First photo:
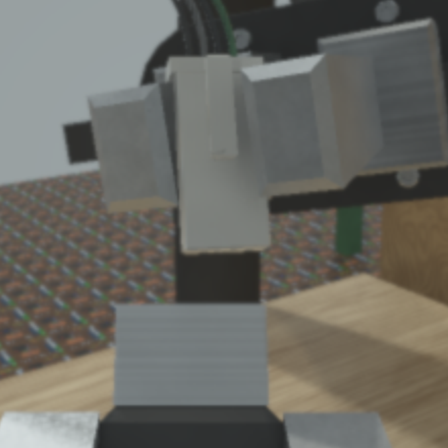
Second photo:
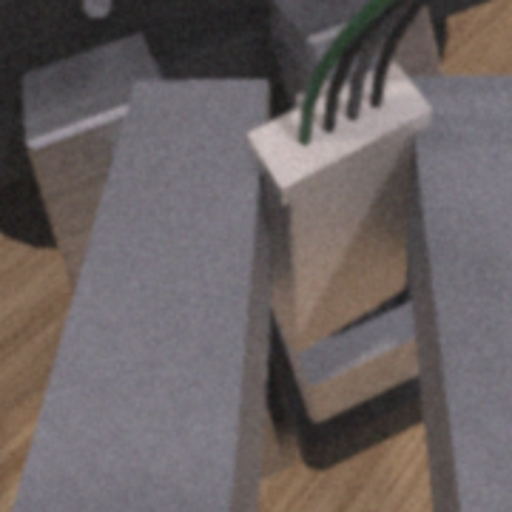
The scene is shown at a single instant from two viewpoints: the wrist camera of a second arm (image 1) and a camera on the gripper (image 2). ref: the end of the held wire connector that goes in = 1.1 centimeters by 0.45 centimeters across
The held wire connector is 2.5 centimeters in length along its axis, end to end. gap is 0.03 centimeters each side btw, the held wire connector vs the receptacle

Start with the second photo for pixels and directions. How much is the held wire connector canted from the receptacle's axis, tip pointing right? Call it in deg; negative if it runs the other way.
-0.6

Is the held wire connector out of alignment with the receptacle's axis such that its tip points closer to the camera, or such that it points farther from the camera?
closer

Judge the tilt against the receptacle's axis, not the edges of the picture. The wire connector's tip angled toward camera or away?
toward
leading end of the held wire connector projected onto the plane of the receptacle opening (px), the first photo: [227, 312]
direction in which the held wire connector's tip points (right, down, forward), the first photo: [0.06, 0.98, -0.19]
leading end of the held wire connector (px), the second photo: [339, 298]

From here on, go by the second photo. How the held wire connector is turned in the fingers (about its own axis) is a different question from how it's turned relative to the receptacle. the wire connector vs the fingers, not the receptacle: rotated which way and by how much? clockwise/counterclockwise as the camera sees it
counterclockwise, 30.0°

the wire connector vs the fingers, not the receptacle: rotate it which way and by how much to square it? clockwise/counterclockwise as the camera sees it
clockwise, 30.0°

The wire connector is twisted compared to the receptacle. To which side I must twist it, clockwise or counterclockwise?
Clockwise

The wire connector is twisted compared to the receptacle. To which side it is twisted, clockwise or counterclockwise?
Counterclockwise
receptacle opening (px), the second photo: [374, 286]
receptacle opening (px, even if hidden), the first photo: [191, 310]
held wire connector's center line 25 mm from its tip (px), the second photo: [340, 123]
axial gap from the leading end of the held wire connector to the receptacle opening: 8 mm
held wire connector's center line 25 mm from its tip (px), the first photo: [213, 66]
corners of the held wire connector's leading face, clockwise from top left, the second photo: [270, 308], [378, 245], [406, 288], [296, 356]
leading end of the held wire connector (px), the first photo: [226, 250]
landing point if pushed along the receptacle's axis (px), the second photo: [339, 331]

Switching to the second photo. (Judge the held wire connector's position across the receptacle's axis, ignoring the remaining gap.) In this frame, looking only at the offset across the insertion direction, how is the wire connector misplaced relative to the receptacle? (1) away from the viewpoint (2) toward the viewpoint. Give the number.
2

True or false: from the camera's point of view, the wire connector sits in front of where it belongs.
True
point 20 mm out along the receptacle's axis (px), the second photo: [377, 191]

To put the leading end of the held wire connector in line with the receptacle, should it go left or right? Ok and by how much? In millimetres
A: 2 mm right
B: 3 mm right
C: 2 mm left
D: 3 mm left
B

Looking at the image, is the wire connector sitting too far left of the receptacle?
Yes

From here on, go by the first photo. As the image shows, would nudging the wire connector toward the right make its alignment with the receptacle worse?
Yes

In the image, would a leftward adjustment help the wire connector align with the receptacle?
Yes
